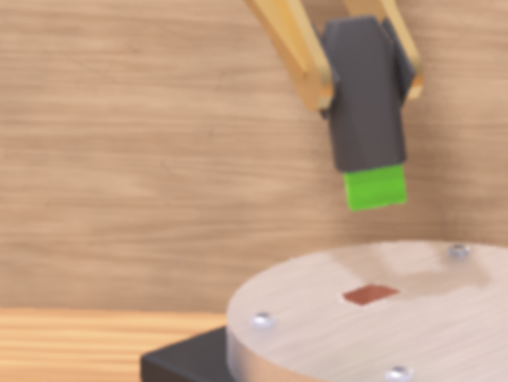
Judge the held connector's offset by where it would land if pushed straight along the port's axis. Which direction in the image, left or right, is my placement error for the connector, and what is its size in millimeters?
Right, 1.5 mm
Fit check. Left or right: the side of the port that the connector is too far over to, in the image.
Right
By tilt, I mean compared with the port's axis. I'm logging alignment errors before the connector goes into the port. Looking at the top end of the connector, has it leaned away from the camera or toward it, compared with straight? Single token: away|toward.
away
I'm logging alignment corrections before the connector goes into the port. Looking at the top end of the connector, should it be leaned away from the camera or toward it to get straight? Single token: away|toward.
toward
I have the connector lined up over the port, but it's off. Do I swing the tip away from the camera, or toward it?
Away from the camera.
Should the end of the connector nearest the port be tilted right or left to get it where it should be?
left
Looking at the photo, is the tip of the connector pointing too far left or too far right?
It's pointing too far right.
